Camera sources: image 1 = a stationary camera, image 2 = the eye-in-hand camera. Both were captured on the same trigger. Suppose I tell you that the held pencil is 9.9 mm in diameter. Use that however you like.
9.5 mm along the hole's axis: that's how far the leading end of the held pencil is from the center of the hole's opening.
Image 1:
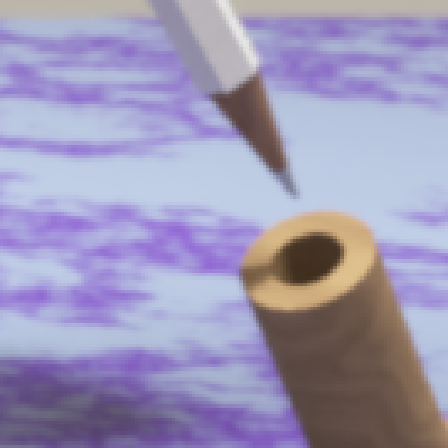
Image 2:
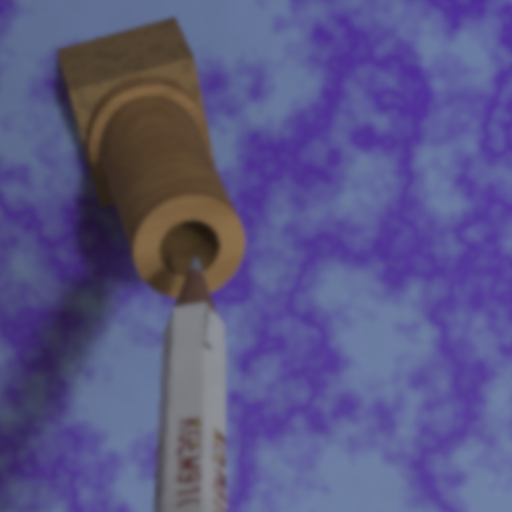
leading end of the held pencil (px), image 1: (296, 196)
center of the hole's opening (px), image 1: (307, 259)
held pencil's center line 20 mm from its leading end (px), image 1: (235, 86)
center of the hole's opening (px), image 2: (189, 248)
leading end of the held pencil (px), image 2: (195, 260)
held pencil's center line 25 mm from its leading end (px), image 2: (193, 338)
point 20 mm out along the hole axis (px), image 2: (211, 305)
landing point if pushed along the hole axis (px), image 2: (185, 234)
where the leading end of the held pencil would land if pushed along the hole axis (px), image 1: (315, 245)
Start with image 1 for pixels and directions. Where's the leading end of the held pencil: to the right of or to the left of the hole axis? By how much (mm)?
1.8 mm right
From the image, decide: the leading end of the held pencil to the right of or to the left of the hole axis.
right
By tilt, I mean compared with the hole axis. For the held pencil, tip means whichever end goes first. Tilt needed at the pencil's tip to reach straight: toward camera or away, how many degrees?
Away, 9°
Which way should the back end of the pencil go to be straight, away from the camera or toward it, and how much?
Toward the camera, 9 degrees.
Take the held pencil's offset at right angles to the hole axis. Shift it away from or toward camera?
Toward
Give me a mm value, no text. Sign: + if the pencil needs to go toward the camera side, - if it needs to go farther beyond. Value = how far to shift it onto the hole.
2.3
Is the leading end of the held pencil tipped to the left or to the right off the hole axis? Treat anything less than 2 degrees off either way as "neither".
right
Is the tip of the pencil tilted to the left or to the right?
The tip is tilted to the right.
